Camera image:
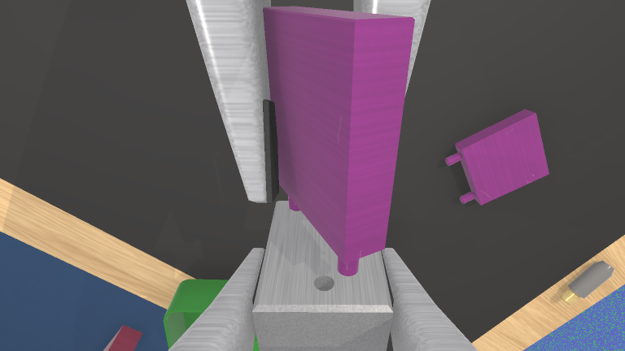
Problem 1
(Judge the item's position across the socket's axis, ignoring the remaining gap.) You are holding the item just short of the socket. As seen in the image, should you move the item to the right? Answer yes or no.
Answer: Yes

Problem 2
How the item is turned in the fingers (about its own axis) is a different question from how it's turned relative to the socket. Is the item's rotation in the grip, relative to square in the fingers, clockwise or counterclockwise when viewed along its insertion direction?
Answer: Counterclockwise

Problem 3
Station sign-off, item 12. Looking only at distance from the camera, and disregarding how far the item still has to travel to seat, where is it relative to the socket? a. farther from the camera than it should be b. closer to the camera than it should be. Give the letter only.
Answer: b

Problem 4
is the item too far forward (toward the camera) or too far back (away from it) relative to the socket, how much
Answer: too far forward, 6.7 mm

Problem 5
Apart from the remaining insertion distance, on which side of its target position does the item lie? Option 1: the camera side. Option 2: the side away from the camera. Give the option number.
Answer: 1

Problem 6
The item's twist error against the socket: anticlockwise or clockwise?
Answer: The twist error is anticlockwise.

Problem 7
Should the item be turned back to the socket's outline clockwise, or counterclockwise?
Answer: clockwise
